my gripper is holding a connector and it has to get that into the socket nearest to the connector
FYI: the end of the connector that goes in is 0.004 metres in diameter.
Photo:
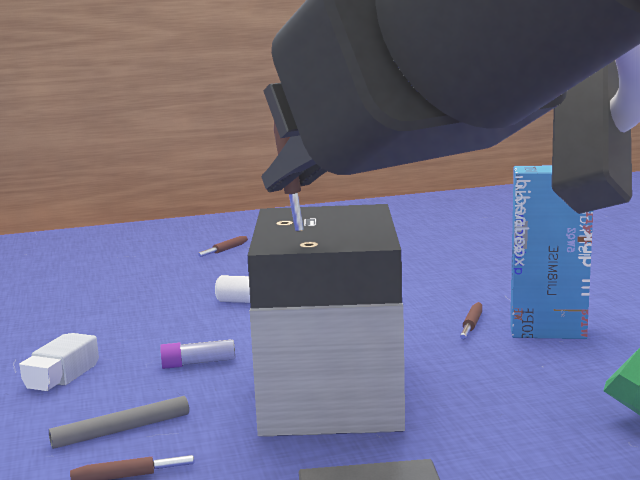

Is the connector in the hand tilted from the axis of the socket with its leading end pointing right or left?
right

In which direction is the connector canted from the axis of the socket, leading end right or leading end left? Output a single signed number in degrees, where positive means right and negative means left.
+6.9

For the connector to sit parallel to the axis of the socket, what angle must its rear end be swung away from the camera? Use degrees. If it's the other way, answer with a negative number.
-2.1

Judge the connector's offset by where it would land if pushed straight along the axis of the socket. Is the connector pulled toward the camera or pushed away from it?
pulled

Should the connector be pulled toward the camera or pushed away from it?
pushed
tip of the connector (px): (299, 230)
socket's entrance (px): (308, 244)
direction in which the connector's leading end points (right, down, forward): [0.16, 0.96, 0.24]
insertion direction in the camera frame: [0.04, 0.96, 0.28]

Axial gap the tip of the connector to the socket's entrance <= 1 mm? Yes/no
no
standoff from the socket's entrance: 8 mm
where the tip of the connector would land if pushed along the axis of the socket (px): (300, 248)
